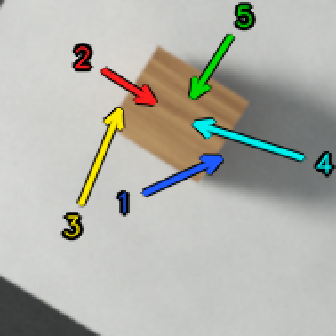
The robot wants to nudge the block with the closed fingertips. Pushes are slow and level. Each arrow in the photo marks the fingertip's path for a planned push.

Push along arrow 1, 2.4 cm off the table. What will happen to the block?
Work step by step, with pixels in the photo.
The push goes from (145, 192) to (219, 158).
In the photo, it goes mostly right.
The center of mass is at (178, 116).
The push's line passes below the center of mass.
Pushing right, below the center of mass, turns it counterclockwise.
Answer: It slides, and turns counterclockwise by about 30° (seen from above).
